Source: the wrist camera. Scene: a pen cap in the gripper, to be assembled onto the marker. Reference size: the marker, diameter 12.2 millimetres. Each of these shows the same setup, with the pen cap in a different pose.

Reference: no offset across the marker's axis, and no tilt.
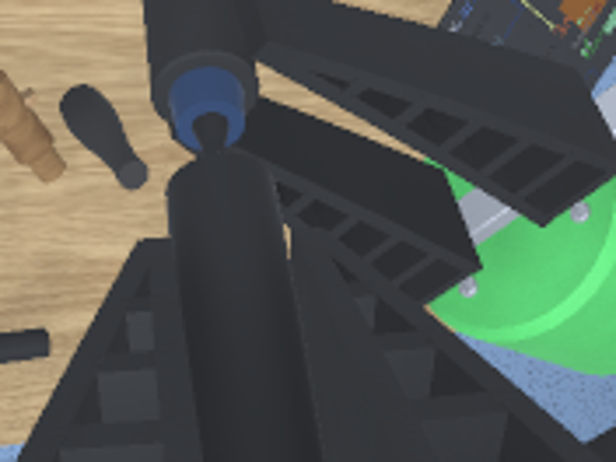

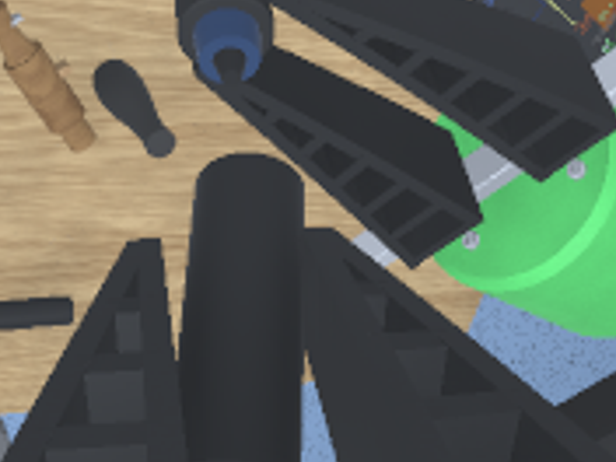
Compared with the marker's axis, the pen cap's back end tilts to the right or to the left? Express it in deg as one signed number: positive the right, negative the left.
-7
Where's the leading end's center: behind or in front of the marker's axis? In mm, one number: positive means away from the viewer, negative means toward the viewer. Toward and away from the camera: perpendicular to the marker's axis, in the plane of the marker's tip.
-3
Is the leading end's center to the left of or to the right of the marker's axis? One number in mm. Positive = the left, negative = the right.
-1
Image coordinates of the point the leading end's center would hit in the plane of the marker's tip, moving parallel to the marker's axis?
(235, 66)

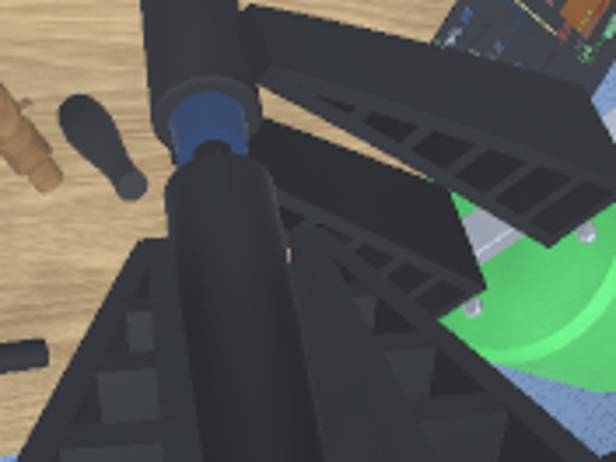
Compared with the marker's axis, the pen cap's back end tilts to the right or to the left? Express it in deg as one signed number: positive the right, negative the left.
0
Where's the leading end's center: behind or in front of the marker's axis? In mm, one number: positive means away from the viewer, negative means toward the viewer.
0
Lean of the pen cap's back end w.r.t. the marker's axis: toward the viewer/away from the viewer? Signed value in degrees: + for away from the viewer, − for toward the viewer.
0
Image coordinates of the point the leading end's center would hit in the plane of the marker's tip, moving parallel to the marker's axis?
(216, 176)

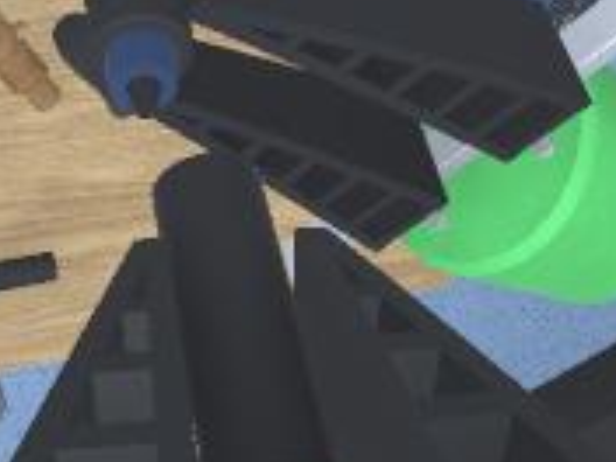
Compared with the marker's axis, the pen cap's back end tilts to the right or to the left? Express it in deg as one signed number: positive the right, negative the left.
5
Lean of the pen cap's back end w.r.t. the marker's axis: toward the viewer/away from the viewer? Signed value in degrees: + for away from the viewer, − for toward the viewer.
-3
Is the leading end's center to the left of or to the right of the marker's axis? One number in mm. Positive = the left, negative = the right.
-8
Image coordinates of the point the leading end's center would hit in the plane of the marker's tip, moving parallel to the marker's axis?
(195, 107)

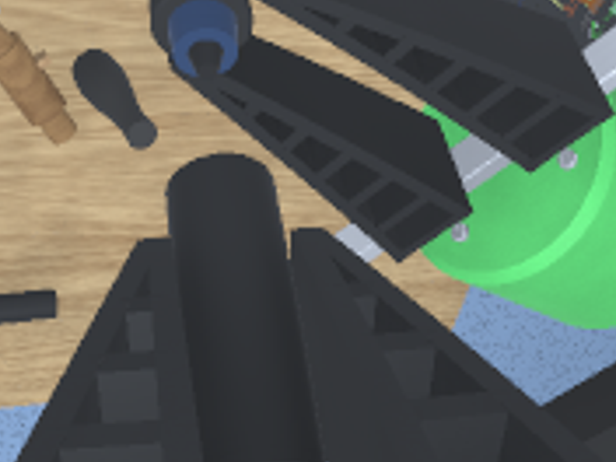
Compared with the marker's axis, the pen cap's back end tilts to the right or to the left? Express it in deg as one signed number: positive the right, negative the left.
2
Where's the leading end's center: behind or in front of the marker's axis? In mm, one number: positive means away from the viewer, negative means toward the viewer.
2
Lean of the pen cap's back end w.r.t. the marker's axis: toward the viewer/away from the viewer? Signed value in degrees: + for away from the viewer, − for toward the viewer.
-1
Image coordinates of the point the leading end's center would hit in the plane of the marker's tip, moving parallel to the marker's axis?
(207, 81)

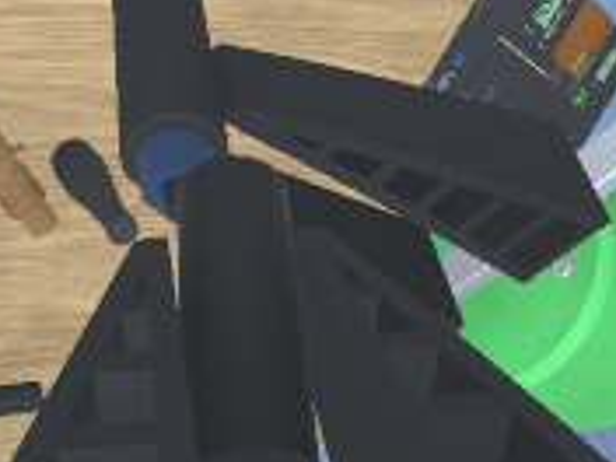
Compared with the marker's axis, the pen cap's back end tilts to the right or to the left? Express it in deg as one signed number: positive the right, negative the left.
-4
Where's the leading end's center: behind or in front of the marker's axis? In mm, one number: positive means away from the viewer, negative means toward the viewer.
-4
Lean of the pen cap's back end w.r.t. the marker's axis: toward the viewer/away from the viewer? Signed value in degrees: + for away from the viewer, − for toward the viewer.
-2
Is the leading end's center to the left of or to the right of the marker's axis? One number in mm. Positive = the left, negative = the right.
-8
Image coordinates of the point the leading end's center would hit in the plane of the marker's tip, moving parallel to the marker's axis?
(230, 187)

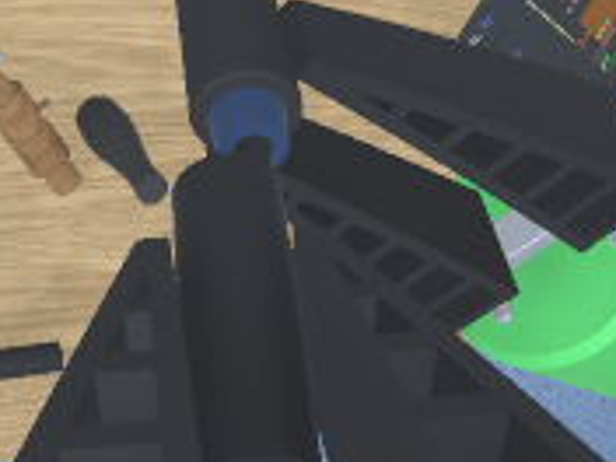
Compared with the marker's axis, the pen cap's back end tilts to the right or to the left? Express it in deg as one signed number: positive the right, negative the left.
-1
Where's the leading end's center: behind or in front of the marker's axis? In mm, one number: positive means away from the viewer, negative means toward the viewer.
3
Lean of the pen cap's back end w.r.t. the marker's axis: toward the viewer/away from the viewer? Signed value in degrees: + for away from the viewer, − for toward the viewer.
-1
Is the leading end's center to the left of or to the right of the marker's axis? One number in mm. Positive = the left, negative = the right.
5
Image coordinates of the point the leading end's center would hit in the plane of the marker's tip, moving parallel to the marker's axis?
(226, 189)

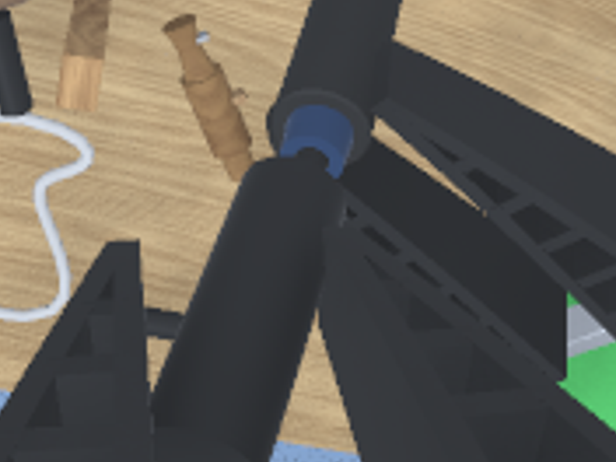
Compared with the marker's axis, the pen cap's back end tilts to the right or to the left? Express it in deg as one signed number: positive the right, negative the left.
-2
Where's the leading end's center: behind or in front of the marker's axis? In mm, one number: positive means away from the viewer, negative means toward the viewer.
-8
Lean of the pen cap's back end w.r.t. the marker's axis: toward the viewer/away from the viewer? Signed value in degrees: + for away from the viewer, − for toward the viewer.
-3
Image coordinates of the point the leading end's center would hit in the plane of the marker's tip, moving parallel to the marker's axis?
(309, 145)
